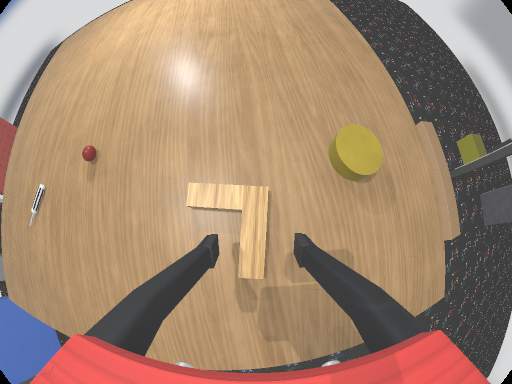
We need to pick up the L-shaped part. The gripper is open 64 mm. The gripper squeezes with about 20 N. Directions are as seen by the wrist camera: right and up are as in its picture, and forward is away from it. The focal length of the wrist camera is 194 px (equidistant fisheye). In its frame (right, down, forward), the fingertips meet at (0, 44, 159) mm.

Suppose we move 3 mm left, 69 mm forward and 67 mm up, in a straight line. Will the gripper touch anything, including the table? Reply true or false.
true

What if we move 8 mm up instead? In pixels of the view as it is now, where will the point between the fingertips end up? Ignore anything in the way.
(256, 235)

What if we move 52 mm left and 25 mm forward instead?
(203, 236)

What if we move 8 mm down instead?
(256, 254)
